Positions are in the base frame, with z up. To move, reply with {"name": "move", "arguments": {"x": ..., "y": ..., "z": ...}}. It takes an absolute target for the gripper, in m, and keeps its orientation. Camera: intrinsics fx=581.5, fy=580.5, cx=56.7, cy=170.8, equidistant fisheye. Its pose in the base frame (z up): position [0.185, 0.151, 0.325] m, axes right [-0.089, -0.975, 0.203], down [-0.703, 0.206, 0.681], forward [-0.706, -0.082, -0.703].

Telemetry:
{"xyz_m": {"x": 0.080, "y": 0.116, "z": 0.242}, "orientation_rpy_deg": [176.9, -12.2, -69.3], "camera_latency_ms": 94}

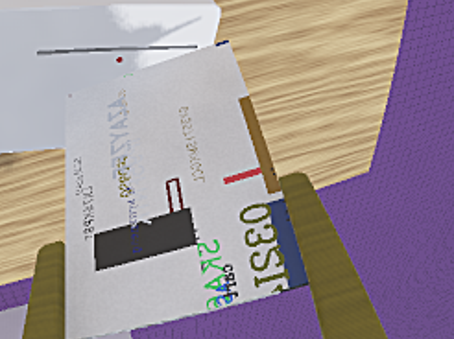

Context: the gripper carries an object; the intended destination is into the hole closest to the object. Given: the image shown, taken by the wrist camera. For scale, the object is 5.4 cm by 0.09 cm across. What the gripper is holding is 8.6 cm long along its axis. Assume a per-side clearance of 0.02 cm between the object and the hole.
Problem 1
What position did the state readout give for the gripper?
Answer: {"x": 0.080, "y": 0.116, "z": 0.242}

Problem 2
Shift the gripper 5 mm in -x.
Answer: {"name": "move", "arguments": {"x": 0.075, "y": 0.116, "z": 0.242}}

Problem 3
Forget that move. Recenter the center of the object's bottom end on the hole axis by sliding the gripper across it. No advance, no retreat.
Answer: {"name": "move", "arguments": {"x": 0.081, "y": 0.121, "z": 0.242}}
